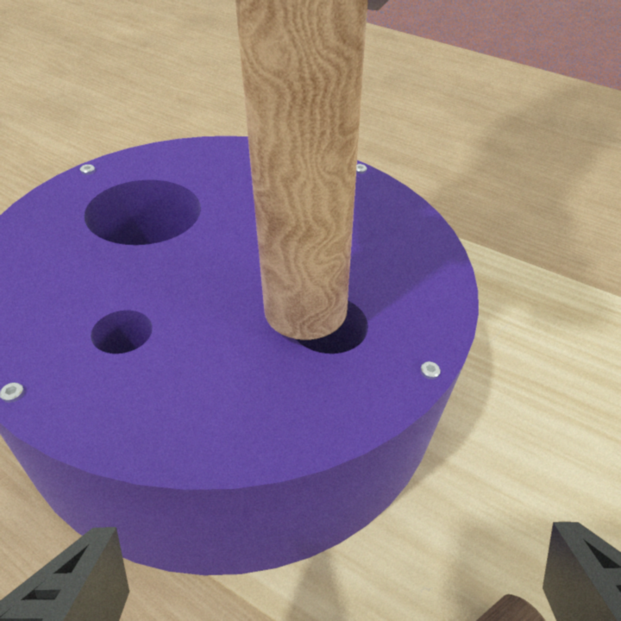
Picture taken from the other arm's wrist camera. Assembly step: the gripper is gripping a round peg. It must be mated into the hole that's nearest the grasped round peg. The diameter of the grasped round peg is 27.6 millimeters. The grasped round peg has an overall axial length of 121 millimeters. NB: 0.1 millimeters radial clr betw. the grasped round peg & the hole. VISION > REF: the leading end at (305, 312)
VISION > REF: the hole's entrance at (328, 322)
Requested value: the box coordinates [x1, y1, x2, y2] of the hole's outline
[288, 295, 368, 353]

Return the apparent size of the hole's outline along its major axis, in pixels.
80 px

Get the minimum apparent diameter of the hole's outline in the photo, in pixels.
58 px

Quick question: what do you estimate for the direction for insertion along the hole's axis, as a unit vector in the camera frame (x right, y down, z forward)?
[-0.06, 0.70, 0.71]

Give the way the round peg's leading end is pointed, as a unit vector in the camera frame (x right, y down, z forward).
[0.01, 0.70, 0.72]

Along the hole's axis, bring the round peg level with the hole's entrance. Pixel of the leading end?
(304, 322)

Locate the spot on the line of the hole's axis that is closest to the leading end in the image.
(329, 313)

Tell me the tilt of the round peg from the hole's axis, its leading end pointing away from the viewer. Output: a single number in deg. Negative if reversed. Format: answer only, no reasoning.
1

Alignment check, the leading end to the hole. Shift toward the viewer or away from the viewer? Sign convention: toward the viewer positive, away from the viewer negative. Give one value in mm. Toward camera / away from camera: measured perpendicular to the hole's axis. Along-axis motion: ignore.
-1

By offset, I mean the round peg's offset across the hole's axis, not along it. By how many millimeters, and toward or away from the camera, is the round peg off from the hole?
1 mm toward the camera.

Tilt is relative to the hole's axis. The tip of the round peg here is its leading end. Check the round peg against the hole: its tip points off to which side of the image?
Right

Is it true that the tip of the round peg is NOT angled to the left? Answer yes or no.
yes

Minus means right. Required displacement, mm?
-8 mm
